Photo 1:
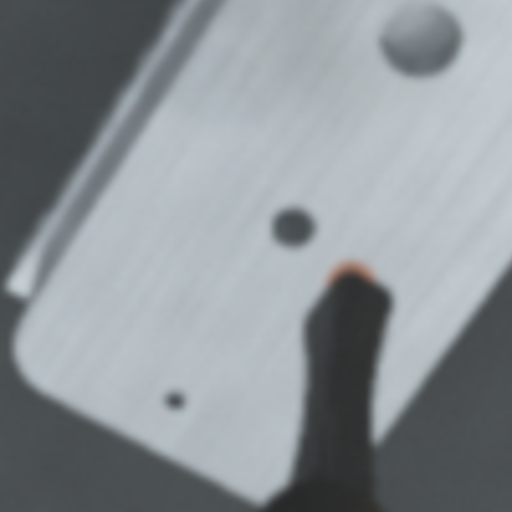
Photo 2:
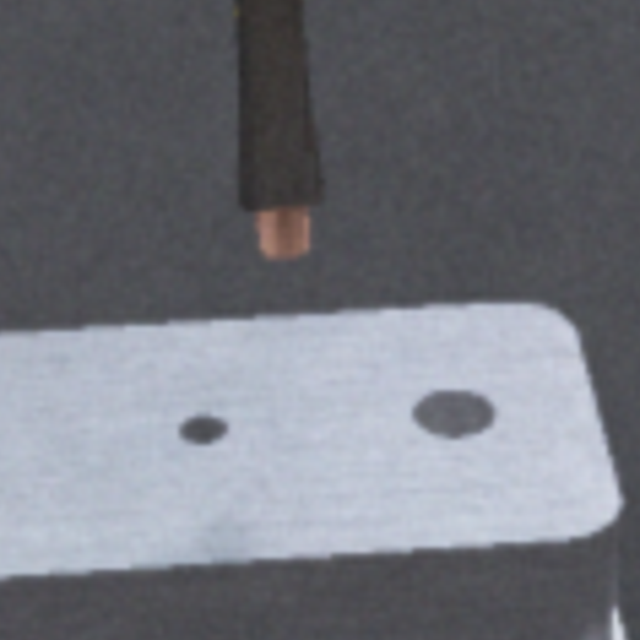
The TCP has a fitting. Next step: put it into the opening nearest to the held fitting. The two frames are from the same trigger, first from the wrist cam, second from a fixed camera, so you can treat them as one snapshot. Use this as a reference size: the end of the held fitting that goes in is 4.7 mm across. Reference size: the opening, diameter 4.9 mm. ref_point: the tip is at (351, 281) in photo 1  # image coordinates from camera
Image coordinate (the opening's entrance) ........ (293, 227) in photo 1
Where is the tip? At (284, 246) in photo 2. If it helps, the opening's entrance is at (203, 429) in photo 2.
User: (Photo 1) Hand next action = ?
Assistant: Swing the fitting's back end 4° right, pivoting on its tip. Move the fitting 5.7 mm left and 6.2 mm farther from the camera. Then slide it straight in.
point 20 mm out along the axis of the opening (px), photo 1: (291, 329)
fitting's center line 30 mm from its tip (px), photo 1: (329, 480)
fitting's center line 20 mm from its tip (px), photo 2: (271, 55)
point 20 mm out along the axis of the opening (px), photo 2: (197, 258)
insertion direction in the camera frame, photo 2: [0.02, 0.77, 0.63]
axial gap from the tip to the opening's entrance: 21.7 mm
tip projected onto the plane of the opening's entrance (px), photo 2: (288, 433)
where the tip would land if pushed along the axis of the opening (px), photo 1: (347, 174)
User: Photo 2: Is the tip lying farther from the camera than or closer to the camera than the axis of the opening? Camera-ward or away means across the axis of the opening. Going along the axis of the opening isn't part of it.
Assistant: closer
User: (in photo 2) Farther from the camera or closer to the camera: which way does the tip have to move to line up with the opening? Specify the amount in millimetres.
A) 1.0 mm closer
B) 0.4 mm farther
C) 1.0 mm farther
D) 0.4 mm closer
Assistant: C
